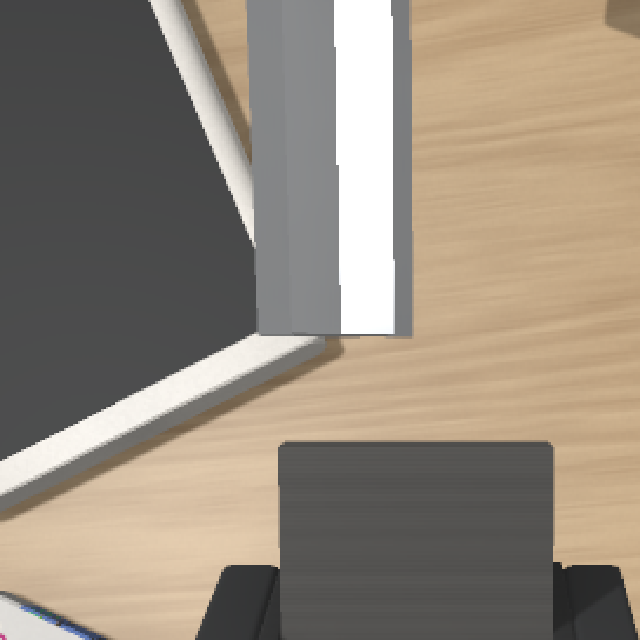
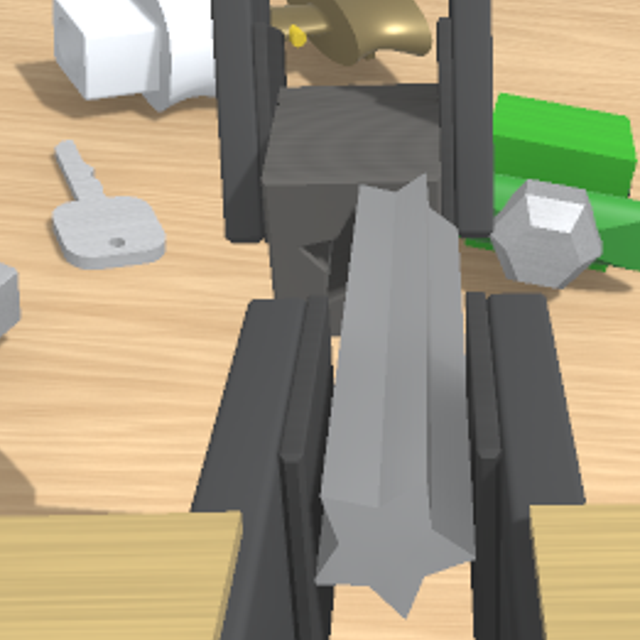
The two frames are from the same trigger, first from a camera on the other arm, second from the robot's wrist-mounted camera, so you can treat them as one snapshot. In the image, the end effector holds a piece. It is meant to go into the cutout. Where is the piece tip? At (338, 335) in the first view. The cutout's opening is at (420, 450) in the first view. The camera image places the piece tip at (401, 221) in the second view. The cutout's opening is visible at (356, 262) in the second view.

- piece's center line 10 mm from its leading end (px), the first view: (334, 158)
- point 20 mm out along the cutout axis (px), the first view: (419, 138)
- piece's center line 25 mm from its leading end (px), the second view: (397, 341)
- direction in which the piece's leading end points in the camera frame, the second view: [0.00, -0.50, 0.87]
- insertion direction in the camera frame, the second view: [-0.01, -0.60, 0.80]
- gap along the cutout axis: 0.64 cm
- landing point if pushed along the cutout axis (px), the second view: (402, 189)
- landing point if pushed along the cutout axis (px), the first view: (339, 442)
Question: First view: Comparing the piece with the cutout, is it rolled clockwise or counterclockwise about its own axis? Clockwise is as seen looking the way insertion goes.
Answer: clockwise
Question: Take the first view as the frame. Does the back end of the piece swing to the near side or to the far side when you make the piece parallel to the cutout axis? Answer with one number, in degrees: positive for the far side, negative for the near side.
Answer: 7.1
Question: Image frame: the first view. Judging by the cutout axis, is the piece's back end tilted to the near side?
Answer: yes
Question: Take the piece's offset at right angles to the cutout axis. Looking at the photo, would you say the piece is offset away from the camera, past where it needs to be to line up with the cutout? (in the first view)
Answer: No
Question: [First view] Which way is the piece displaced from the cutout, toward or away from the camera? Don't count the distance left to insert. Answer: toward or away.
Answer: toward
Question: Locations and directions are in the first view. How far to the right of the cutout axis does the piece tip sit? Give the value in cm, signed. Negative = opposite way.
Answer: -0.52
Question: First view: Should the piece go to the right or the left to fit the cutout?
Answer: It should go to the right.
